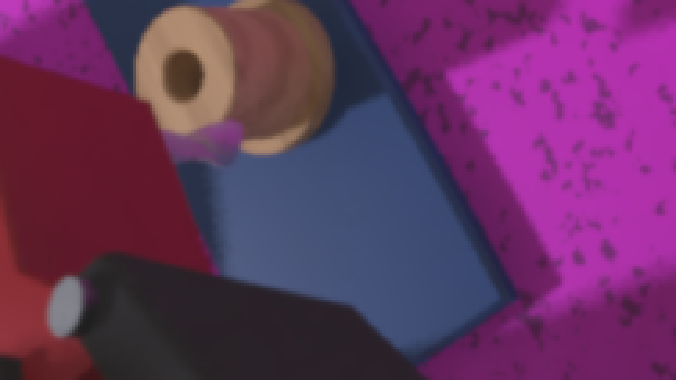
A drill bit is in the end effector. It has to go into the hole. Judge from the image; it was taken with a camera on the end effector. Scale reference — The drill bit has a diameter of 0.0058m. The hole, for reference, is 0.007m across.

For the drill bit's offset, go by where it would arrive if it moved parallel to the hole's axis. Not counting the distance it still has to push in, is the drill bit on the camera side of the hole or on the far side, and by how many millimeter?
On the camera side, 11.1 mm.
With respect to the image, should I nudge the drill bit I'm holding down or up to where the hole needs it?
up
